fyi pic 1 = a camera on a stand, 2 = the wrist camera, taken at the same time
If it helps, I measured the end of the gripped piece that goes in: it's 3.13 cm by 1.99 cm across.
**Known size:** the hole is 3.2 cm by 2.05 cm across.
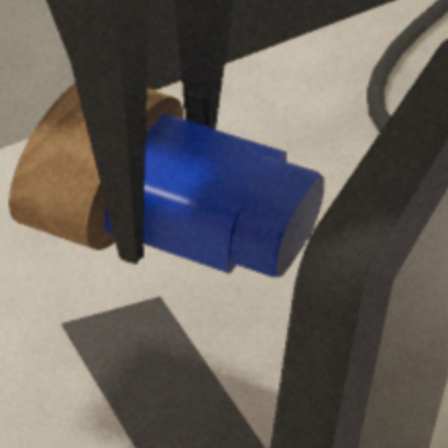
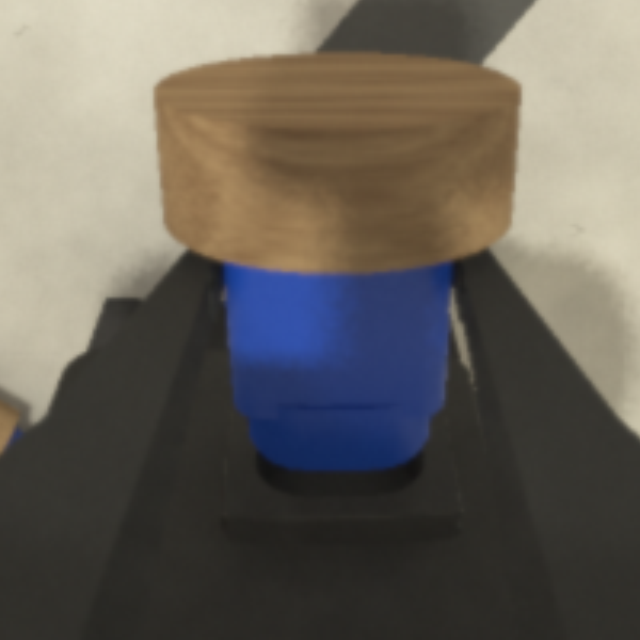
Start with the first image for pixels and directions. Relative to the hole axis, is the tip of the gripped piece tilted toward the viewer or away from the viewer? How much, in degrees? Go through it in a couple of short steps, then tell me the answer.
Tip at (301, 226)
50 mm back along its center line: (115, 165)
If it were straight, that would be at (115, 165)
The difference has a component of 0.0 px toward the viewer
At about 1.46 px/mm, that's 0.0 / 1.46 = 0.0 mm
Its tail end leans asin(0.0 / 50) = 0° that way
Answer: 0 deg
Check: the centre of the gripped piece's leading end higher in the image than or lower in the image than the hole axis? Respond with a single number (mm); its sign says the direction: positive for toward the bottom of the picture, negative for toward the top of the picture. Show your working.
Tip at (301, 226), hole at (345, 260)
Gap along the axis ≈ 11.9 mm
Pushed straight in, it lands at (348, 241)
Its miss has a component of 18.6 px toward the top of the picture
Scale that way ≈ 4.26 px/mm
Offset = 18.6 / 4.26 = 4.4 mm
Answer: -4.4
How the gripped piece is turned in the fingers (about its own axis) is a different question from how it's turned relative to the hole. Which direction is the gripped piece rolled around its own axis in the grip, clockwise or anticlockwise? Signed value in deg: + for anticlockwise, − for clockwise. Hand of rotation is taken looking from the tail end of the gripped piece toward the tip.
1
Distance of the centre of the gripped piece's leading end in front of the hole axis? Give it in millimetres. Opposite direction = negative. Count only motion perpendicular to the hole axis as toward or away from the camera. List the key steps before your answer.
The first image: tip at (301, 226), hole at (345, 260)
The second image: tip at (339, 433), hole at (339, 458)
Let g be the gap along the axis, d the offset away from the first image's camera, and s the offset downward in the first image
s ≈ -4.4 mm
In the first image it looks 12.4 mm out along the axis: 0.98 g - 0.2 d = 12.4
In the second image it looks -0.1 mm across the axis (right is positive): 0.76 d - 0.65 s = -0.1
Solving: g = 11.9 mm, d = -3.9 mm
Answer: 3.9
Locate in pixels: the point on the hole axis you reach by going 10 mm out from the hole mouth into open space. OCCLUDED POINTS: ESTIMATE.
(306, 247)
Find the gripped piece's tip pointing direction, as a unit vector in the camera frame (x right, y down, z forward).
[0.89, 0.34, -0.31]
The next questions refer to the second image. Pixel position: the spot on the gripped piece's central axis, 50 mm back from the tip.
(337, 182)
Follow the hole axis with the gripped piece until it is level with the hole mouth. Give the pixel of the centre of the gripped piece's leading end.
(339, 479)
